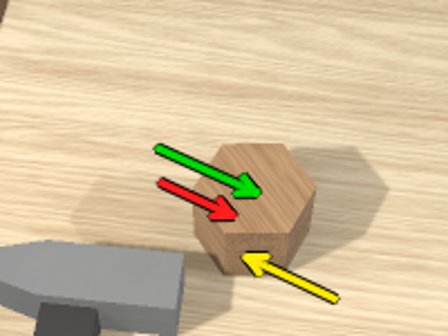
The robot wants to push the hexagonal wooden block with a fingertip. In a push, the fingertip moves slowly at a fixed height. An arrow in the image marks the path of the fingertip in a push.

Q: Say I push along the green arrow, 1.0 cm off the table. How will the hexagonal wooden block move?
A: It slides, and turns clockwise by about 35° (seen from above).
